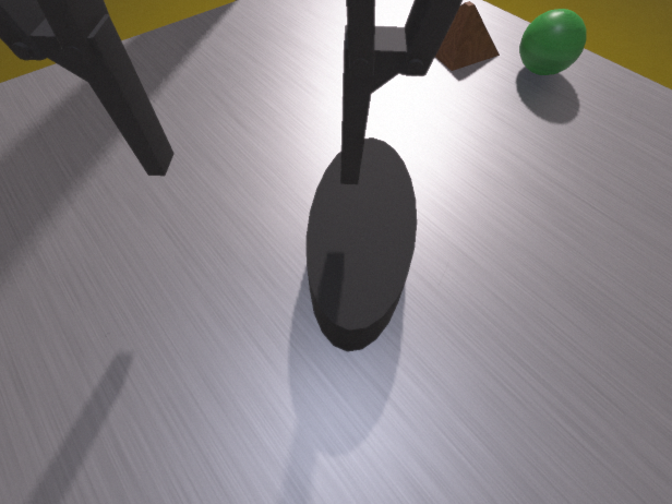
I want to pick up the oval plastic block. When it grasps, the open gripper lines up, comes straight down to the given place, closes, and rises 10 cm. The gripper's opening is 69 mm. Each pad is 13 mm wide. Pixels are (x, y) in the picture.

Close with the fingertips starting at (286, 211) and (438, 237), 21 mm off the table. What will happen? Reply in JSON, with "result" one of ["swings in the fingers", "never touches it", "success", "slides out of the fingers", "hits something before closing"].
{"result": "success"}
